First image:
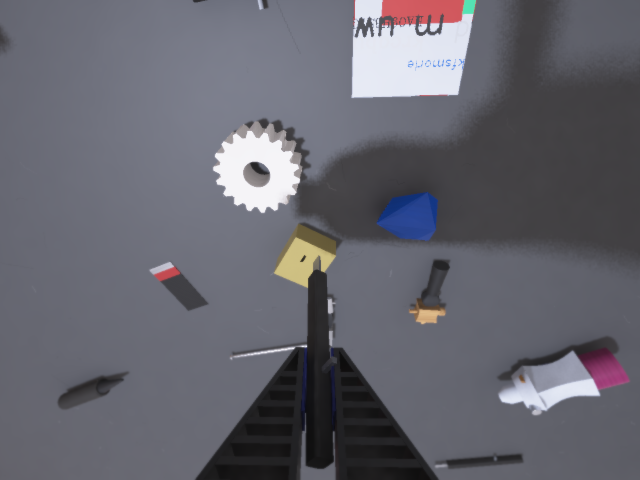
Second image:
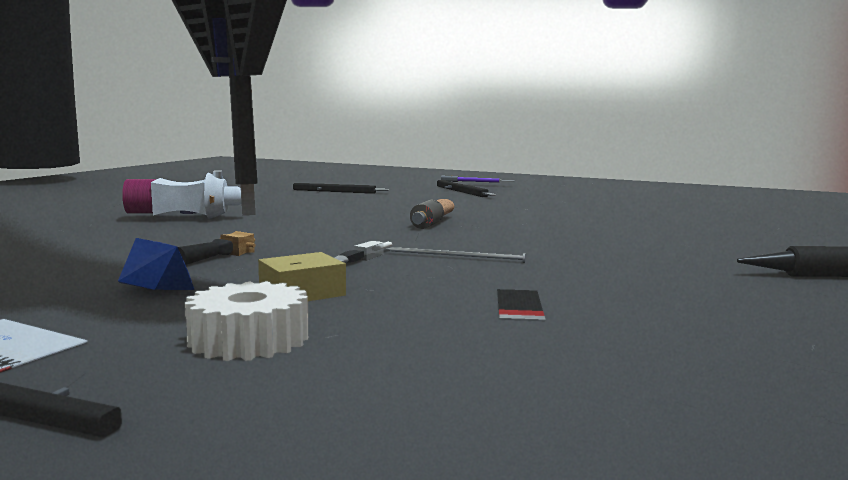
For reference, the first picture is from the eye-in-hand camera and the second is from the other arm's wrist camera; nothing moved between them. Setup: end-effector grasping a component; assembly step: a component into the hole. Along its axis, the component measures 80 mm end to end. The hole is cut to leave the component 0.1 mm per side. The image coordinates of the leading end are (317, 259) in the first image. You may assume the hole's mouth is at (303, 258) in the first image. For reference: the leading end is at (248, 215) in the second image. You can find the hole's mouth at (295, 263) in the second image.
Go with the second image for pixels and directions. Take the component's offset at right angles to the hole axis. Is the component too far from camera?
No
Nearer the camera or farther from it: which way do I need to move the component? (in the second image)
Farther from it.
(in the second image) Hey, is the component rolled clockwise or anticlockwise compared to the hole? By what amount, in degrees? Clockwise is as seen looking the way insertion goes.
1 degree clockwise
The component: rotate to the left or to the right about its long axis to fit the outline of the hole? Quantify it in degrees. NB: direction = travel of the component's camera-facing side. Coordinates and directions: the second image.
1 degree right
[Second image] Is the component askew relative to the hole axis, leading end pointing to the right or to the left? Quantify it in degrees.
1 degree right
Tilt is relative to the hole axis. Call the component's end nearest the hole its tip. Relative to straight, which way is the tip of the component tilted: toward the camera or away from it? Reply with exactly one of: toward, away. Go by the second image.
toward
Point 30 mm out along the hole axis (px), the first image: (297, 299)
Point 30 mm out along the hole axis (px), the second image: (293, 188)
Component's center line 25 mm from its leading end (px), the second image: (244, 148)
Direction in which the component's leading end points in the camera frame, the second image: [0.02, 0.99, 0.15]
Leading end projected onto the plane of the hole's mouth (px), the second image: (250, 269)
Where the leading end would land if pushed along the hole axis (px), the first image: (319, 233)
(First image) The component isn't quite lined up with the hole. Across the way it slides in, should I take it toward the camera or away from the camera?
away
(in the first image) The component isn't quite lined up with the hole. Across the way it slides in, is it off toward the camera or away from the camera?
toward
